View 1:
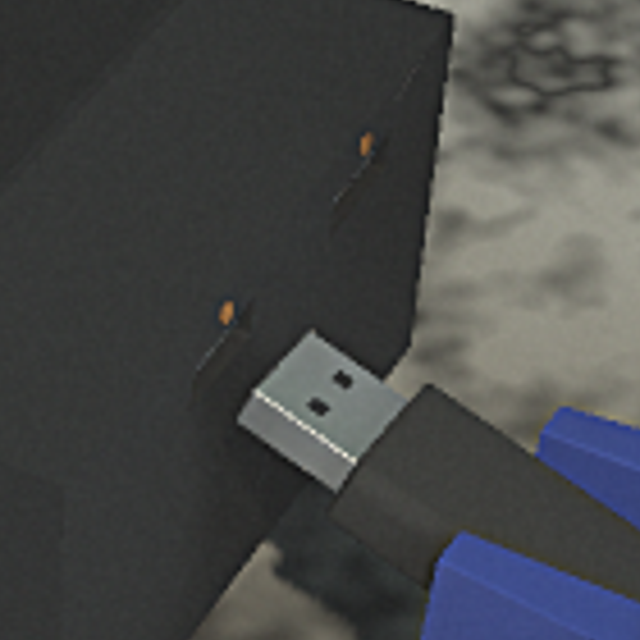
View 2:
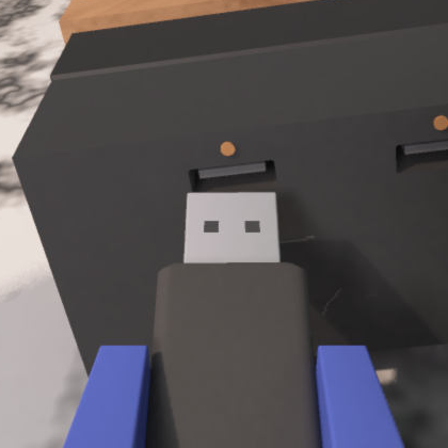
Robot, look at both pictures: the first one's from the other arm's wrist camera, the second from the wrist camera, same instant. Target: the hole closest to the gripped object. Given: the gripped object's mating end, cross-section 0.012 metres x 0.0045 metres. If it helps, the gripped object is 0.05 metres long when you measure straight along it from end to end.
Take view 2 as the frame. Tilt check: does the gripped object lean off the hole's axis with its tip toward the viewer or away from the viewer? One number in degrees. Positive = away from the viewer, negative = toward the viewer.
-18
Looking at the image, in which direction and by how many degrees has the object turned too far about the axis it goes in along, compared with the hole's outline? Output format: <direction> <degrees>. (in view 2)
clockwise 8
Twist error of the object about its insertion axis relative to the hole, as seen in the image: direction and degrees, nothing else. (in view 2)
clockwise 8°
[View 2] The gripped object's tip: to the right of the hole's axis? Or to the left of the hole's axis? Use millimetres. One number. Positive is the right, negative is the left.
-0.2
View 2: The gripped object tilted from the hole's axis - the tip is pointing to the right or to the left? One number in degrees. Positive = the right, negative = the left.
0
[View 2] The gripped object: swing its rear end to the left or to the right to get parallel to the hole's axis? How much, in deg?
0 degrees
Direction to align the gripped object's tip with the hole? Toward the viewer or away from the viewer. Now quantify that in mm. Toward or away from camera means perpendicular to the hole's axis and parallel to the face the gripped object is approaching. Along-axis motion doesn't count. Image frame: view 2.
0.0 mm
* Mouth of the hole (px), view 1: (222, 354)
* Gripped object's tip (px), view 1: (272, 375)
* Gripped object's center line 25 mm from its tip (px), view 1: (488, 527)
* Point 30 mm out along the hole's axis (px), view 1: (510, 465)
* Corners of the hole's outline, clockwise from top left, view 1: (254, 297), (250, 336), (190, 411), (192, 372)
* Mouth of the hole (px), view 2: (233, 179)
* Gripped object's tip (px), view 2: (231, 201)
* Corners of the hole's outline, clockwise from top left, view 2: (187, 169), (274, 159), (277, 188), (193, 197)
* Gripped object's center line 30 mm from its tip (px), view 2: (233, 426)
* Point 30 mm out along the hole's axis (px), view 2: (233, 336)
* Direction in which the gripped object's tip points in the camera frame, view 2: [0.00, -0.73, 0.68]
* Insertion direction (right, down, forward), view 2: [0.01, -0.49, 0.87]
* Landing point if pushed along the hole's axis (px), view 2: (231, 179)
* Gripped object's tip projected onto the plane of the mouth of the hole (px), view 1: (221, 355)
